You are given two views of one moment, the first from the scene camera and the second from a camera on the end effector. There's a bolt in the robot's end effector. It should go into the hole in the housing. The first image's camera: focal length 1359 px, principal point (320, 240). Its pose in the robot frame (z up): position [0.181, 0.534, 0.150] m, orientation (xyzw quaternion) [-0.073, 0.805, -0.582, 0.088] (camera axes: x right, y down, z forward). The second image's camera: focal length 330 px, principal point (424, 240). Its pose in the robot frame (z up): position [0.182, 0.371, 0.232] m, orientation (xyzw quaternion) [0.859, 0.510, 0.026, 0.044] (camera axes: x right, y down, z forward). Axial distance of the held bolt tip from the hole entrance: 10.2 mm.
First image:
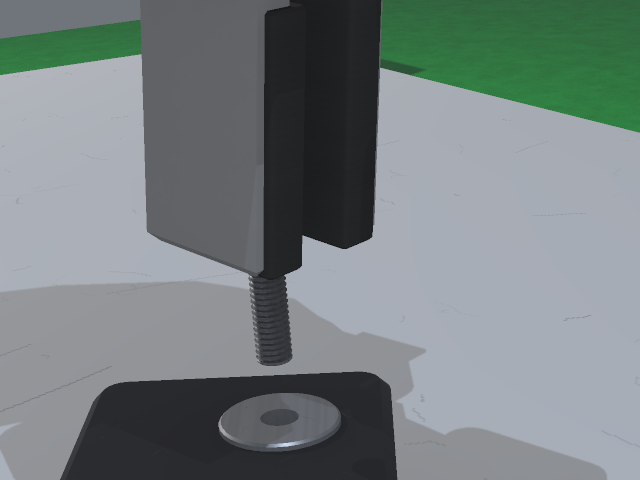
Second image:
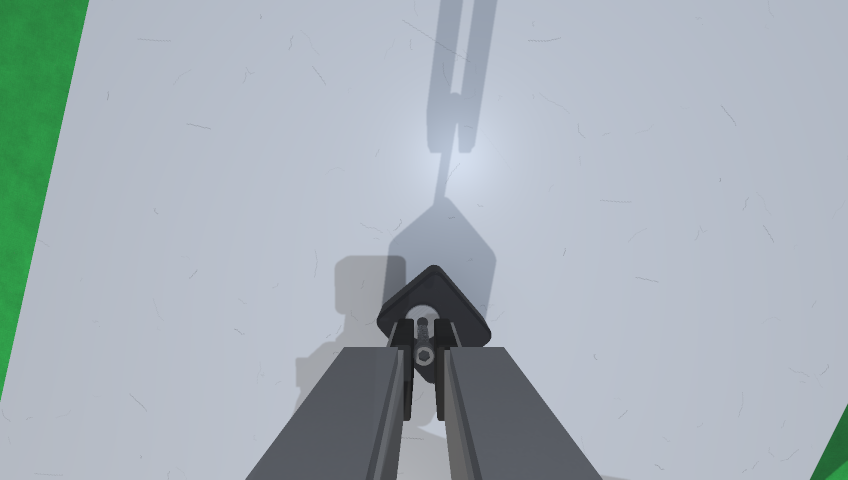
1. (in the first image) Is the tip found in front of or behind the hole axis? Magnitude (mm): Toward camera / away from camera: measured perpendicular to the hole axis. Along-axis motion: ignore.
Behind, 0.1 mm
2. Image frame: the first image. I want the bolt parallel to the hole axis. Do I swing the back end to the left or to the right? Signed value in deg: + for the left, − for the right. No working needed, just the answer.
-1
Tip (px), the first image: (274, 359)
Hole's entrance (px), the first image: (279, 417)
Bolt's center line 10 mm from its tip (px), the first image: (269, 301)
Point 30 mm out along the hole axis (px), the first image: (267, 242)
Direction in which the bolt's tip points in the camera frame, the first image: [0.07, 0.94, 0.33]
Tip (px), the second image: (422, 329)
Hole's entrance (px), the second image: (422, 322)
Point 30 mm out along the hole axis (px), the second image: (422, 345)
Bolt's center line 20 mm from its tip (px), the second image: (423, 345)
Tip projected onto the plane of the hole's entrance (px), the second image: (422, 322)
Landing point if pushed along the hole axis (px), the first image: (278, 417)
